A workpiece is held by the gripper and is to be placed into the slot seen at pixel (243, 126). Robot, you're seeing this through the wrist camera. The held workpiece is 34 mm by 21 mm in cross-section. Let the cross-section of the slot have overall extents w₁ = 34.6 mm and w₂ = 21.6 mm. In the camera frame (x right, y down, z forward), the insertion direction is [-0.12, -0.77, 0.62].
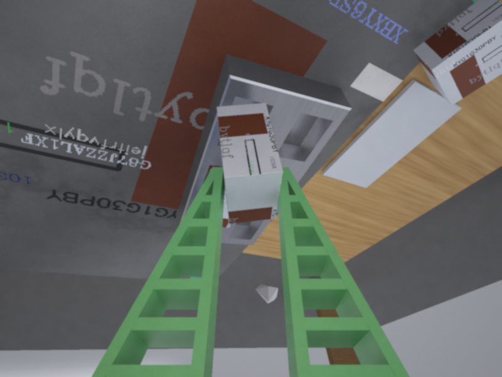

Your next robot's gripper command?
Swing the workpiece's rear end 3.8° nearer to the camera, pivoting on its leading end. Roll it 20.3° clockwise, as seen from its rear end. Shift the workpiece 1.6 mm to the right and 15.6 mm further from the camera. Then slide it straight in.
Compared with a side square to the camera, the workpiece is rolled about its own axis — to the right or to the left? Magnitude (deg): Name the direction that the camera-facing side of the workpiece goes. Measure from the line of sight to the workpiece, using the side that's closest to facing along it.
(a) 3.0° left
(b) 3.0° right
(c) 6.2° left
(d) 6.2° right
d
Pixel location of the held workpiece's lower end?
(241, 133)
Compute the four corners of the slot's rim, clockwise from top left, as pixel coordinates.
(235, 96), (273, 105), (251, 151), (216, 145)
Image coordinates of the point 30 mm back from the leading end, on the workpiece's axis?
(250, 184)
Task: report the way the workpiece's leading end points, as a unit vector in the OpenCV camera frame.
[-0.13, -0.81, 0.57]
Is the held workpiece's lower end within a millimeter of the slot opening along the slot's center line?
No
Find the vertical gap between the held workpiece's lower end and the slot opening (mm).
23.4 mm
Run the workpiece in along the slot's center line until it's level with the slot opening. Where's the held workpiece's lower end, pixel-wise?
(237, 104)
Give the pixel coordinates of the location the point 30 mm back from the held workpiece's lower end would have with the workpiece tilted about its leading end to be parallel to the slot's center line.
(249, 181)
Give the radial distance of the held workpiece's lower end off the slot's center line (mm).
15.7 mm
